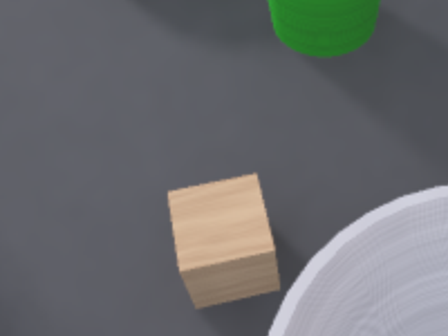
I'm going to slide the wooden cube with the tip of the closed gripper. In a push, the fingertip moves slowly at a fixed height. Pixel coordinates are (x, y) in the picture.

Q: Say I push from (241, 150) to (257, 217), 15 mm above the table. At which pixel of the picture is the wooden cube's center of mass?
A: (225, 242)

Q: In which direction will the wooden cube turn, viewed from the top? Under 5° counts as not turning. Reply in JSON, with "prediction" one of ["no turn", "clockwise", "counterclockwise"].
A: {"prediction": "clockwise"}
